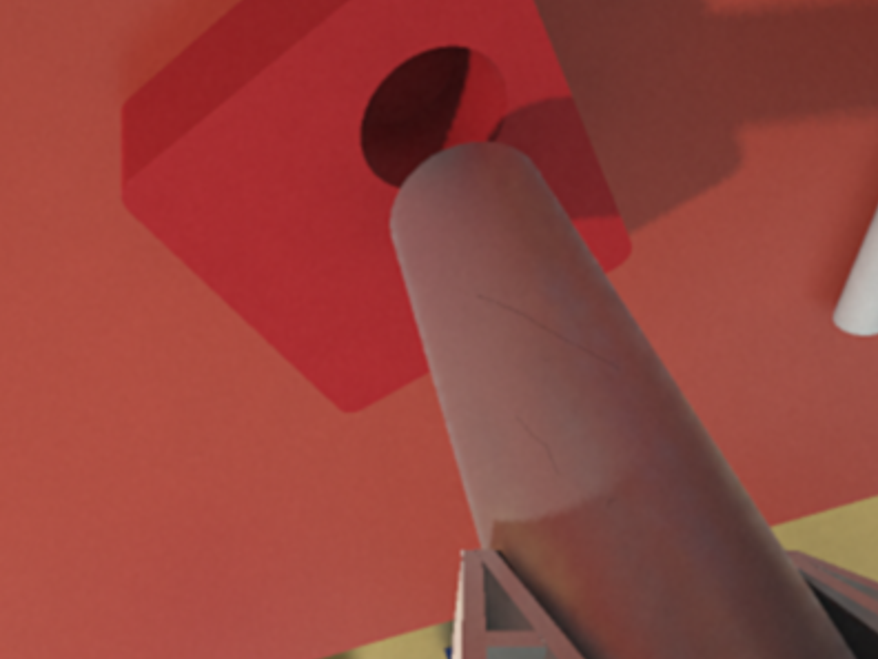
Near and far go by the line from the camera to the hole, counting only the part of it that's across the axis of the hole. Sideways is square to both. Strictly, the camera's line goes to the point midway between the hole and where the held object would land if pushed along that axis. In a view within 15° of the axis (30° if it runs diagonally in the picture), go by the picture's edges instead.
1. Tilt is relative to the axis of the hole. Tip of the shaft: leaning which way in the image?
Right
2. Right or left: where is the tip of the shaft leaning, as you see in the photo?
right
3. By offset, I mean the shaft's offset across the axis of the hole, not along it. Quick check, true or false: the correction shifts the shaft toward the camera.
True
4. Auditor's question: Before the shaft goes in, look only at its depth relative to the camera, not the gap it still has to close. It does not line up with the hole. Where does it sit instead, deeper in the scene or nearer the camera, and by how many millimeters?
Deeper in the scene, 11.8 mm
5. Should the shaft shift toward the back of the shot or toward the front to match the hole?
Toward the front
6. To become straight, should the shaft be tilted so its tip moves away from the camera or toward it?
It should be tilted so its tip moves toward the camera.
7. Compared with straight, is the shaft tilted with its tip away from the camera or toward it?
It's tilted with its tip away from the camera.
